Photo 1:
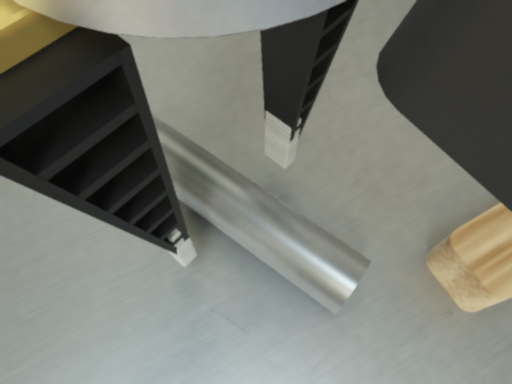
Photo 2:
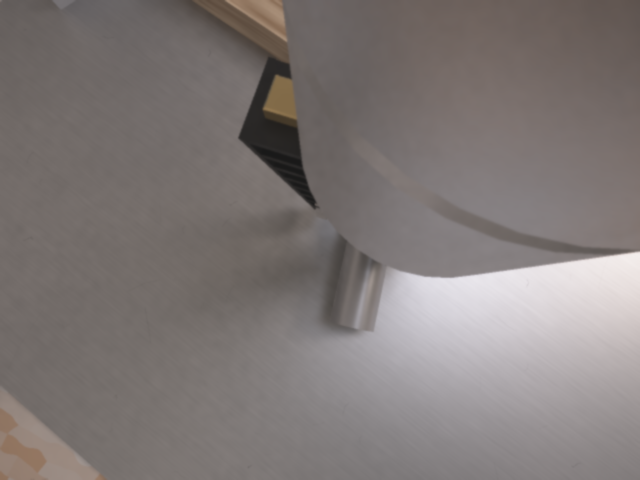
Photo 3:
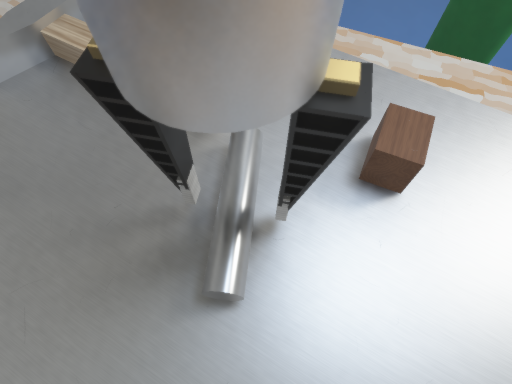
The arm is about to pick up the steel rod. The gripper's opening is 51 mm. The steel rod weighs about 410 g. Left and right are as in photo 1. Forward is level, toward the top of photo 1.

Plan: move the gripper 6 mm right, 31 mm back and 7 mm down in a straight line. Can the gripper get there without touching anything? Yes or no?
No
